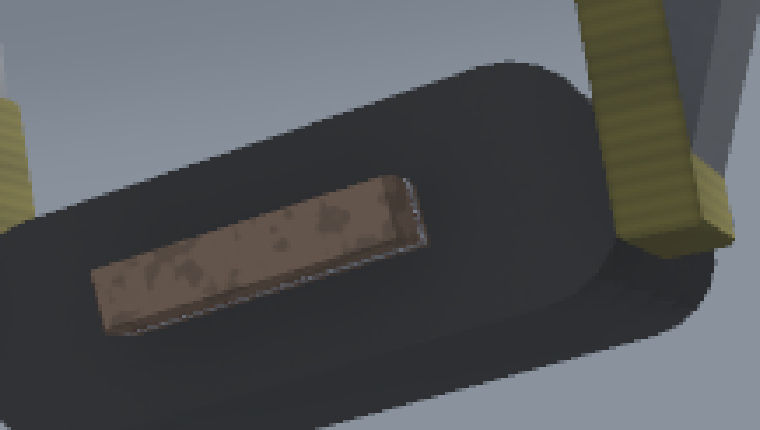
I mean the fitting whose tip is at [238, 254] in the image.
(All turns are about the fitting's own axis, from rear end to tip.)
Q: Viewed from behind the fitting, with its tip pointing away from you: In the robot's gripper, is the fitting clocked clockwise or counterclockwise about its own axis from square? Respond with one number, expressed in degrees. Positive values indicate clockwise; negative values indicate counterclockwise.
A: 6
